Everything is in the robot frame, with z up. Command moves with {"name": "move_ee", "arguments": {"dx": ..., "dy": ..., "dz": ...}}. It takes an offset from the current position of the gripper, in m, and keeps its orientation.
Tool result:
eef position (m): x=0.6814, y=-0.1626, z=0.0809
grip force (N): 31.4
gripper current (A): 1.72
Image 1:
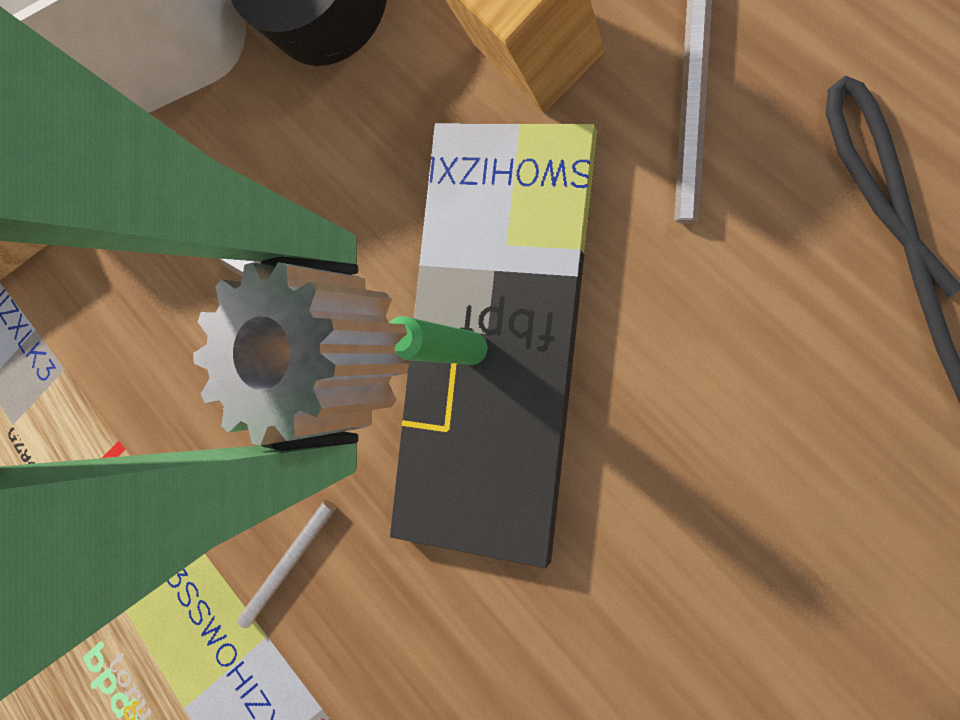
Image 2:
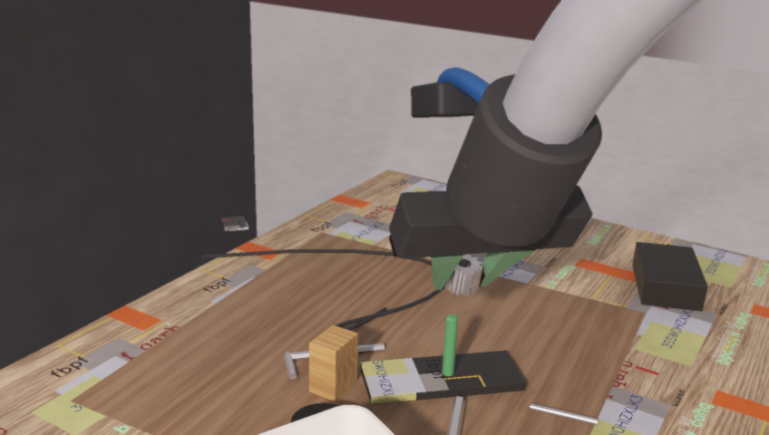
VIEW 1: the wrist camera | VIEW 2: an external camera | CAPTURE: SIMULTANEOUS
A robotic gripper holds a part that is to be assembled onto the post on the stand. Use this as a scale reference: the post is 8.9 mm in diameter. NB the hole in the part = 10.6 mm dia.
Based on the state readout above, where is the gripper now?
x=0.6814, y=-0.1626, z=0.0809
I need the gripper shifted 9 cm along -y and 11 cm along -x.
{"name": "move_ee", "arguments": {"dx": -0.1100, "dy": -0.0900, "dz": 0.0000}}
